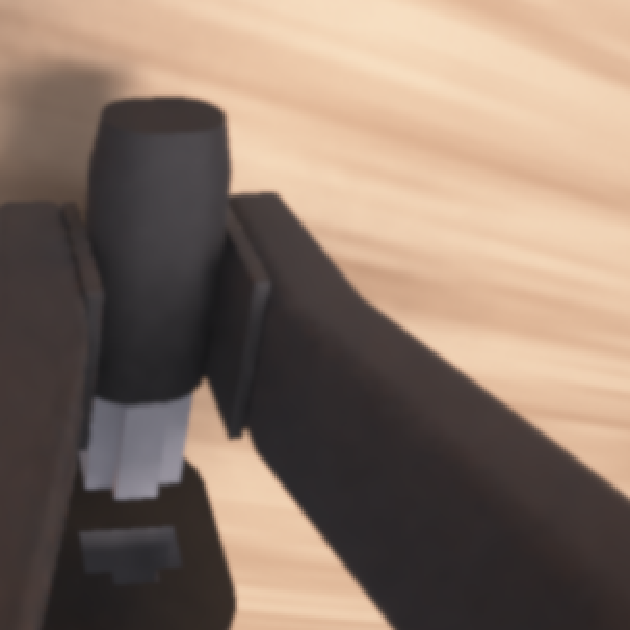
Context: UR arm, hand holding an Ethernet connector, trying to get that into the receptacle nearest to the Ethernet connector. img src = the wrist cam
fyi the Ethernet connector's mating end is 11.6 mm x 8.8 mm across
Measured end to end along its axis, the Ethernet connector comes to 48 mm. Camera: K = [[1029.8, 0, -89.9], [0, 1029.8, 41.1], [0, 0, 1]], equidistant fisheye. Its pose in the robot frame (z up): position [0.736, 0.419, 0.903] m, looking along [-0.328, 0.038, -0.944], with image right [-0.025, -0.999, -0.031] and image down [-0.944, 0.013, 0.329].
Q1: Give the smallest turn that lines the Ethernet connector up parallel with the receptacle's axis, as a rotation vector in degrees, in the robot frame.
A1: [0, 0, 0]

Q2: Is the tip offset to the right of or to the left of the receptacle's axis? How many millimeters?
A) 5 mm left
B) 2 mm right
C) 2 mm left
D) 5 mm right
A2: C

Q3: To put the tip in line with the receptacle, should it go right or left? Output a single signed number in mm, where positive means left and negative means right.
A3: -2

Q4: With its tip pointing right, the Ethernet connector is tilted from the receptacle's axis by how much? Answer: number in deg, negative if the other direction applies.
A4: 0

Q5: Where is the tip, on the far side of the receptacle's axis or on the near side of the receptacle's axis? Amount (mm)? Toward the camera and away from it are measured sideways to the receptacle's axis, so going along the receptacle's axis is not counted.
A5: far side, 5 mm

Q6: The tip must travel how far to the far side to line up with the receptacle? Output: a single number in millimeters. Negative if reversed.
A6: -5

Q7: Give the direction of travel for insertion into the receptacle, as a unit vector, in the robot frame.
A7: [-1.00, 0.00, 0.00]

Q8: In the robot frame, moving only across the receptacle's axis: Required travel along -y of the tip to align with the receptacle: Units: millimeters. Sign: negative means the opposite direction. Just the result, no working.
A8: +1

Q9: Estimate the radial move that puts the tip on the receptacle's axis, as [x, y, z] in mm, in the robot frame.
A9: [0.0, -0.6, 5.1]

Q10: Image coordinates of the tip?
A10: [128, 469]

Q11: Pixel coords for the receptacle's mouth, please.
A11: [130, 549]

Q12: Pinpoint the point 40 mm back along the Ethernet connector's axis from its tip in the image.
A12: [158, 187]

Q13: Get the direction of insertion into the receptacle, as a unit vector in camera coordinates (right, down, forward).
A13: [0.03, 0.94, 0.33]

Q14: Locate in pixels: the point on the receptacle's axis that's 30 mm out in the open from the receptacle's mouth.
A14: [156, 365]

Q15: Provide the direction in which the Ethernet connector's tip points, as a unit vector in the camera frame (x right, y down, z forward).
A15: [0.03, 0.94, 0.33]

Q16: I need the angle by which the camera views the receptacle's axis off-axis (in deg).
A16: 43°

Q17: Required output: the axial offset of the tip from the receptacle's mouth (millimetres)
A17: 10 mm

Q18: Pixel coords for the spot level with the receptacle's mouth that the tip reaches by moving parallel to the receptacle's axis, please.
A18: [121, 522]
